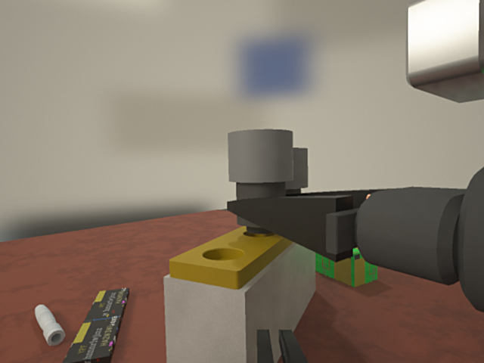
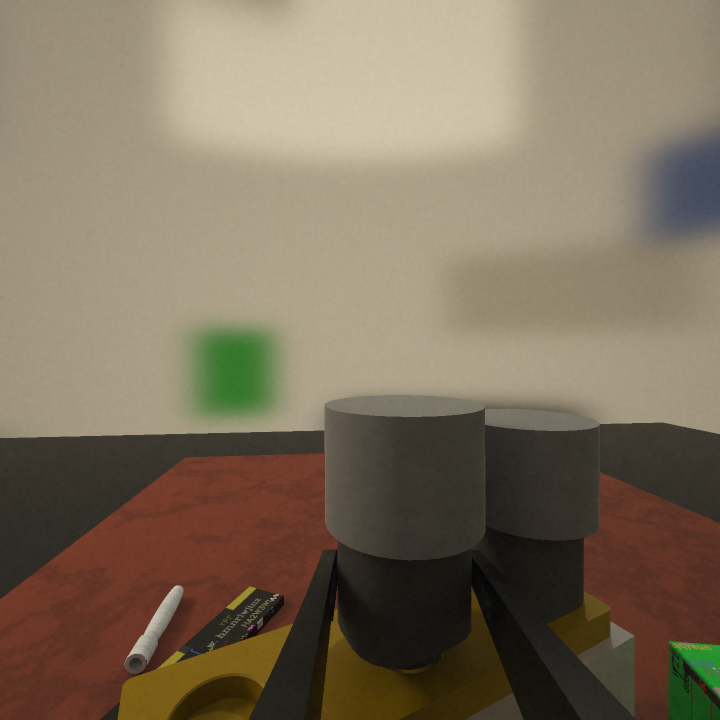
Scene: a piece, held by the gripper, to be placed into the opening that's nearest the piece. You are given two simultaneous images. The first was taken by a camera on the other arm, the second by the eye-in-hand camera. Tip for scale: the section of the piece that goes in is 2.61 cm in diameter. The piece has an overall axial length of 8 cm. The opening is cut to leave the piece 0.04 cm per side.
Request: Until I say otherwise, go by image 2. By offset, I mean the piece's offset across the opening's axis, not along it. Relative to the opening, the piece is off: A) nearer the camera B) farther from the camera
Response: A
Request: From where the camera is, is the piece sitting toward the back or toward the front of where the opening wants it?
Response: front
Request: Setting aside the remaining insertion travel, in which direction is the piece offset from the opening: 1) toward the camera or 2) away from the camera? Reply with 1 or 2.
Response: 1
